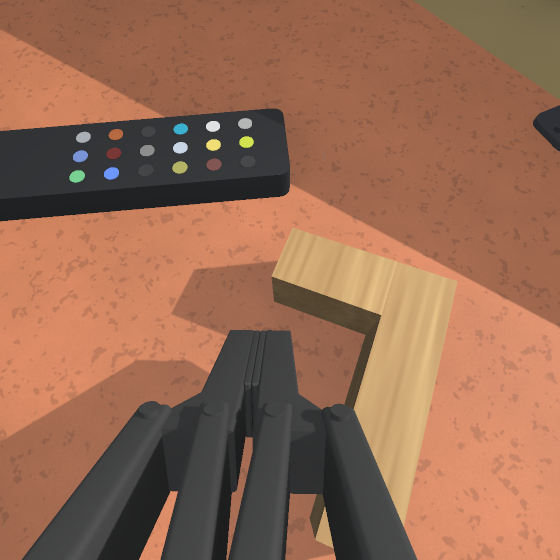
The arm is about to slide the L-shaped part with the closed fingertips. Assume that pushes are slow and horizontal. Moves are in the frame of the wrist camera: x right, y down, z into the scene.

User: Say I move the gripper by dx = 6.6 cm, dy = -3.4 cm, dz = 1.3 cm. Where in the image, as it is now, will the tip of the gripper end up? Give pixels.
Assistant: (427, 261)

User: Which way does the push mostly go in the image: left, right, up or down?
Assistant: right

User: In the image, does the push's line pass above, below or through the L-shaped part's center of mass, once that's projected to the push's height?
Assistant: Above it

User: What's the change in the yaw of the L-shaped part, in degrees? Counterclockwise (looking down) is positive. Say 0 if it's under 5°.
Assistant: -35
